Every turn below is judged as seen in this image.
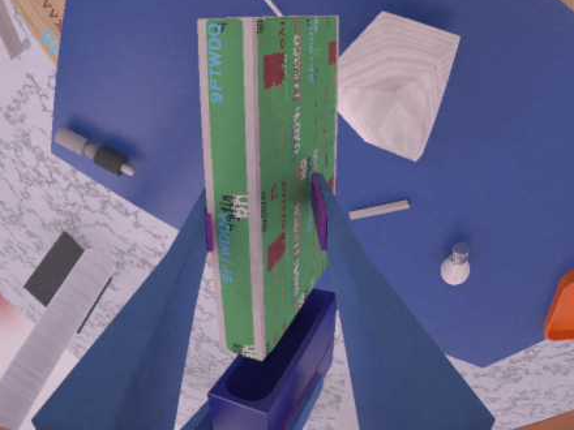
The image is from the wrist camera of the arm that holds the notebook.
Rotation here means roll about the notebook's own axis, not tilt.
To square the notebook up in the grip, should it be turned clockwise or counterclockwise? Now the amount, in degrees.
Counterclockwise, 25 degrees
